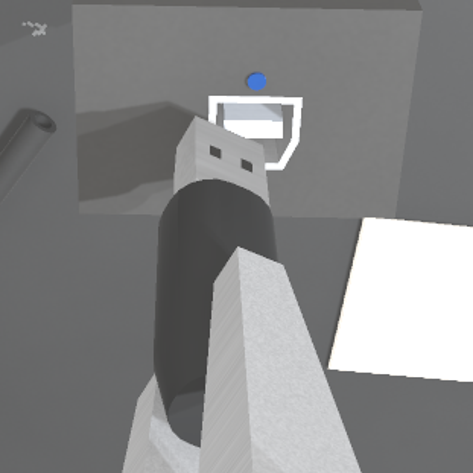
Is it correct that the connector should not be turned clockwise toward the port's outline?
Yes
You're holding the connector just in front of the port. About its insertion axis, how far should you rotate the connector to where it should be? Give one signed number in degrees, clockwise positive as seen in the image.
-26°
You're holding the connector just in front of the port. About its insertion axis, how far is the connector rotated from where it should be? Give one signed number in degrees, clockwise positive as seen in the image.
+26°
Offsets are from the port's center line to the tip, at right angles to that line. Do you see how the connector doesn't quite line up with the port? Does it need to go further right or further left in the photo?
It needs to go further right.
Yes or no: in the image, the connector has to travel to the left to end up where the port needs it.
No
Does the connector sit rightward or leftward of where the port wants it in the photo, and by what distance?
Leftward, 4.5 mm
